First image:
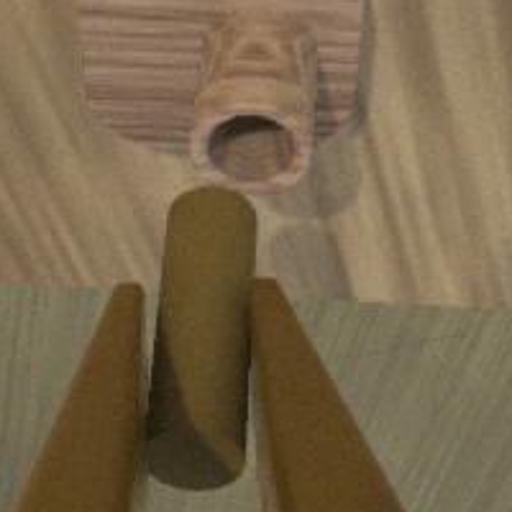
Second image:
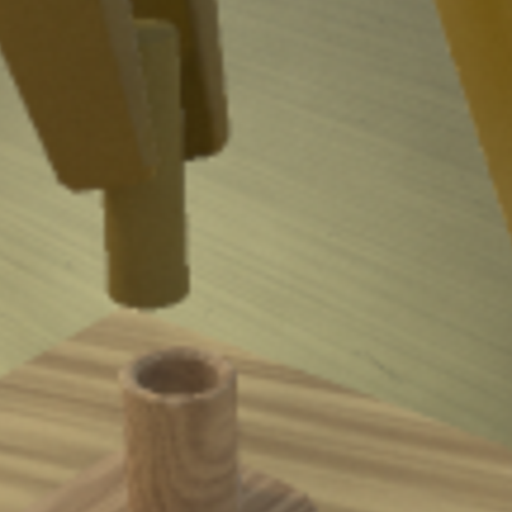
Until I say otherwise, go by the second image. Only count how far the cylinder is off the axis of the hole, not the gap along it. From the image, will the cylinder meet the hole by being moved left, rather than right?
No

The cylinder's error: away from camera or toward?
Toward the camera.

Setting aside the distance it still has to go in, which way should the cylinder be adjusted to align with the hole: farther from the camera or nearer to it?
Farther

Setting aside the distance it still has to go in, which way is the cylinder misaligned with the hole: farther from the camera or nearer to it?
Nearer
